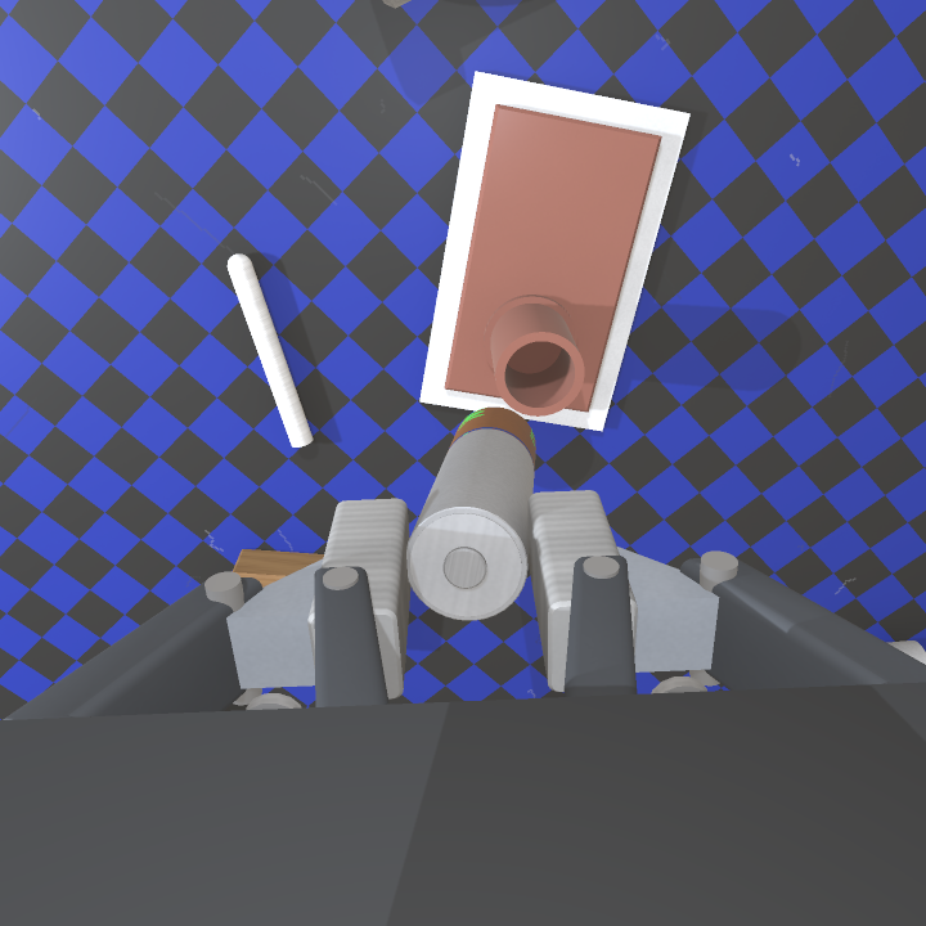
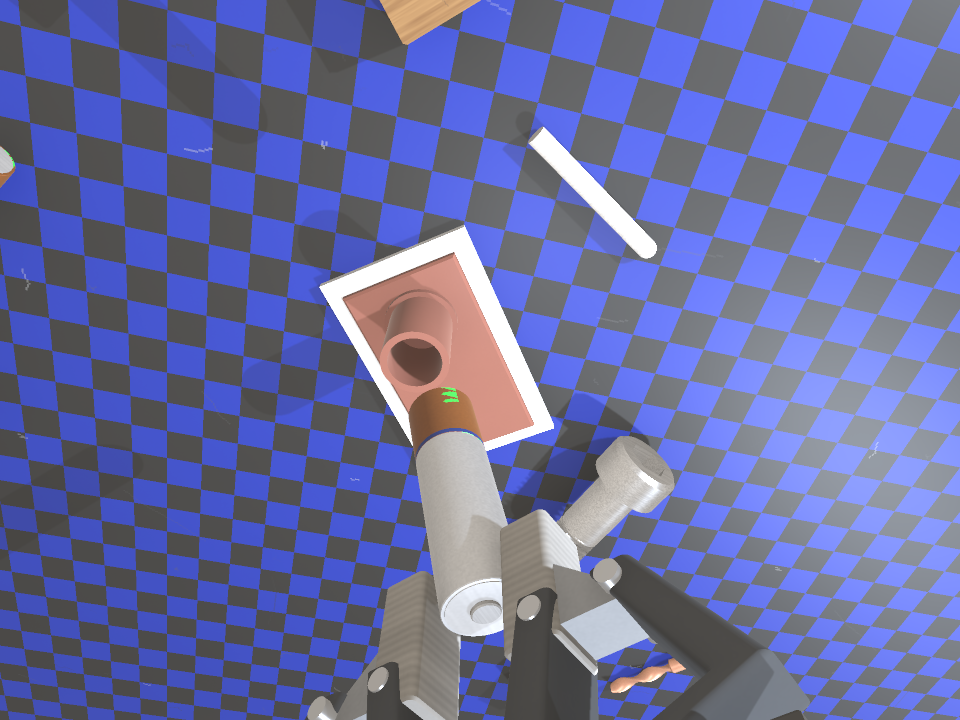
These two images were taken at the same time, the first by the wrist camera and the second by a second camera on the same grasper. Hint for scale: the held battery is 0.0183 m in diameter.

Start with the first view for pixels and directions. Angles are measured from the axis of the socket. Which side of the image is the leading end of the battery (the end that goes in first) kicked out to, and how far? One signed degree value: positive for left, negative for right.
-5°
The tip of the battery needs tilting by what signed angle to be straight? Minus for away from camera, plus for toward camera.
+10°
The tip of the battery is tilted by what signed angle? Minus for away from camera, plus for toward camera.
-10°
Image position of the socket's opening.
[539, 375]
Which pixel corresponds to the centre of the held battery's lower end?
[494, 446]
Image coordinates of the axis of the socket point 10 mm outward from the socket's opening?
[543, 388]
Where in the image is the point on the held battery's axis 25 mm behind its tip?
[486, 481]
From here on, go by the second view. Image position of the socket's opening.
[414, 362]
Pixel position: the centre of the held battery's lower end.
[440, 413]
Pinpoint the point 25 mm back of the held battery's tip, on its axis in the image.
[454, 473]
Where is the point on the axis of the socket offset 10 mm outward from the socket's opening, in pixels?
[412, 377]
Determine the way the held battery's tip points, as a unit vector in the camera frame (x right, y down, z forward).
[-0.19, -0.54, 0.82]
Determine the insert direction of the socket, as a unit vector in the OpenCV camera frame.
[0.00, -0.49, 0.87]
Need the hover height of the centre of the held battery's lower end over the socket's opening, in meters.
0.0437
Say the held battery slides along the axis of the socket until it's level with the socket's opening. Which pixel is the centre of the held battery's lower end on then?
[447, 340]
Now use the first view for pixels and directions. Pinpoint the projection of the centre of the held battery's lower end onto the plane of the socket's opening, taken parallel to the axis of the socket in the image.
[486, 378]
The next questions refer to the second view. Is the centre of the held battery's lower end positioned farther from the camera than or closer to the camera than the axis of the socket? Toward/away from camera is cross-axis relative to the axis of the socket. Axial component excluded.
Closer
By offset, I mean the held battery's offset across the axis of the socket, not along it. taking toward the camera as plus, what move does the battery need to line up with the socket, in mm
-10.3 mm
